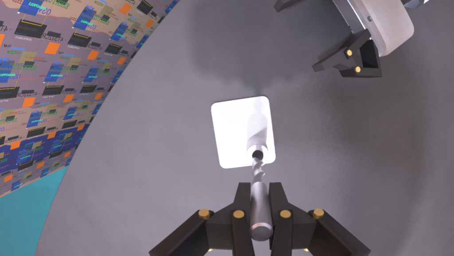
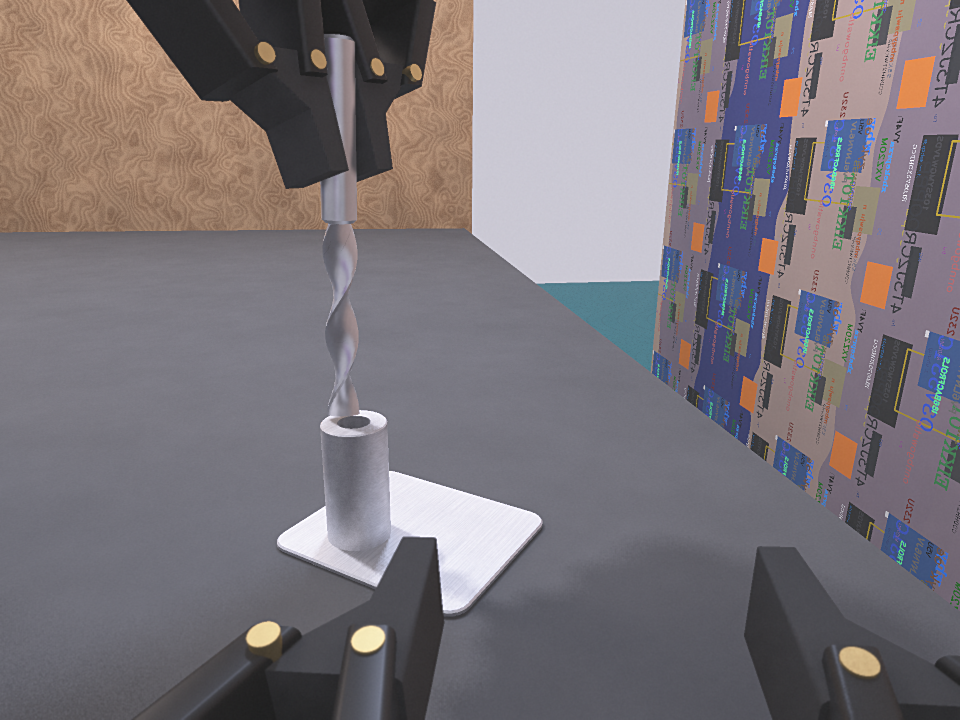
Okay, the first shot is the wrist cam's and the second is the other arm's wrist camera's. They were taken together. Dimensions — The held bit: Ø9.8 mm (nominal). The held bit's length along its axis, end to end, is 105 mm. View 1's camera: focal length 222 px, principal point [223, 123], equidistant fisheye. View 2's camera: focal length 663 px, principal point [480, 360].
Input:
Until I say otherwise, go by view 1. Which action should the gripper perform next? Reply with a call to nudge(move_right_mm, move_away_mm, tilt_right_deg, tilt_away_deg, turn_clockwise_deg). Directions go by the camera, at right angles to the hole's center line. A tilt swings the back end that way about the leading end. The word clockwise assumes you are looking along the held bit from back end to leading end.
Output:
nudge(0.7, -4.6, 1, 2, 0)
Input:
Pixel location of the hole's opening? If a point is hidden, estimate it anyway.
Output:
[257, 155]
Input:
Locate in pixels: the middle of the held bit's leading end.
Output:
[257, 161]
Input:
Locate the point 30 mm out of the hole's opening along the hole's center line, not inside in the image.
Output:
[259, 167]
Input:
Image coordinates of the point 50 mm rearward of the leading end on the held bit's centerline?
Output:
[258, 183]
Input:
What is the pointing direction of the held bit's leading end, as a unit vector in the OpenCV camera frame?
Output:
[0.13, -0.12, 0.98]
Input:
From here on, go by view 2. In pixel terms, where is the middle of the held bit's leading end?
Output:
[343, 413]
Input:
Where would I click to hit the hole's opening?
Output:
[353, 422]
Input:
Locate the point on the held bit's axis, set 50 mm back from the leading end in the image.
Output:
[340, 250]
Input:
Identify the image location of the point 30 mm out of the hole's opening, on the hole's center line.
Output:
[349, 326]
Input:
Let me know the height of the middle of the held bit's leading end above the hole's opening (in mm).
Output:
1.5 mm
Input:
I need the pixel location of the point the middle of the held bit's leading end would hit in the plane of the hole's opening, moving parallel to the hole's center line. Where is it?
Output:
[343, 418]
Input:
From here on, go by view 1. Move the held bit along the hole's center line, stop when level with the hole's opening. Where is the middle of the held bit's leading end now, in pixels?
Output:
[257, 160]
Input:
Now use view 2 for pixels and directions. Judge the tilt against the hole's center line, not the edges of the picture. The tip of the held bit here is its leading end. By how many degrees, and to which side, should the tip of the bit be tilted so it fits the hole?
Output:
2° to the right
